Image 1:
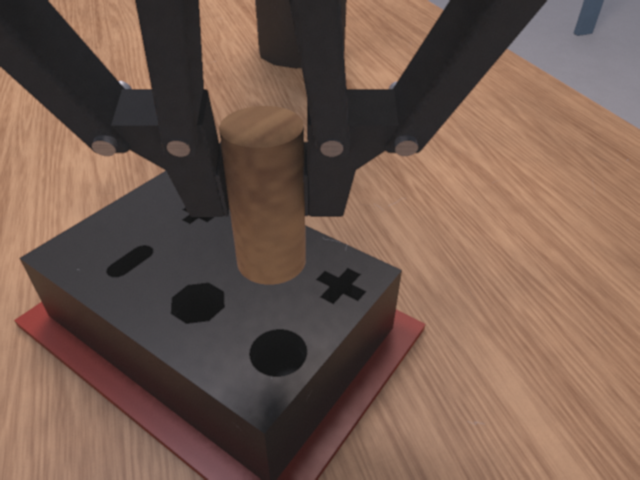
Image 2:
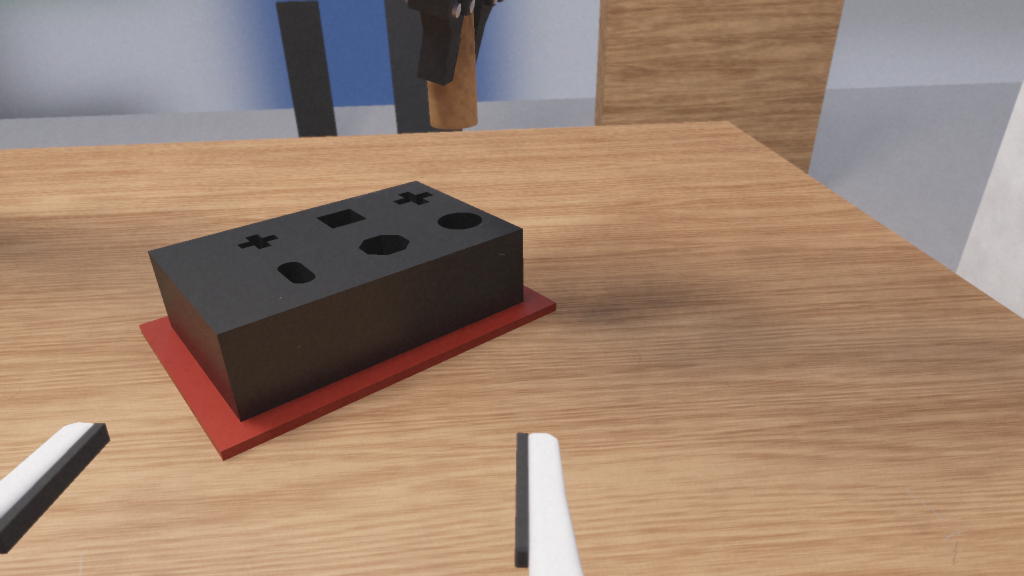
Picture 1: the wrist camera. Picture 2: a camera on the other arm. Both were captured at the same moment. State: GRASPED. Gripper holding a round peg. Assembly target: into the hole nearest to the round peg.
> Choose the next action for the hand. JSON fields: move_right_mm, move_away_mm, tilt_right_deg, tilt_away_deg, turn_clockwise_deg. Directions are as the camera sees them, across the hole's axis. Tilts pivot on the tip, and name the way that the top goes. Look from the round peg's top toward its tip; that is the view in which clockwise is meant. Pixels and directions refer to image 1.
{"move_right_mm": 0.0, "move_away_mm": -0.1, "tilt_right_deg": 0, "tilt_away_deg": 0, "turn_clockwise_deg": 0}
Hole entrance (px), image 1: (278, 352)
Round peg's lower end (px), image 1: (271, 259)
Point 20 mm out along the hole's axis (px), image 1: (275, 312)
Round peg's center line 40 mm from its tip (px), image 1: (262, 132)
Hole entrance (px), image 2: (459, 220)
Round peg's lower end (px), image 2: (454, 123)
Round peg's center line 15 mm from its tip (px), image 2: (452, 84)
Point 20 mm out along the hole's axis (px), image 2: (457, 176)
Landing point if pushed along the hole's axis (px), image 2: (459, 220)
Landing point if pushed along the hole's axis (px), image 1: (278, 351)

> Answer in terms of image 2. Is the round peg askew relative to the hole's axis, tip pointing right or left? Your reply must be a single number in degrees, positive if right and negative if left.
0
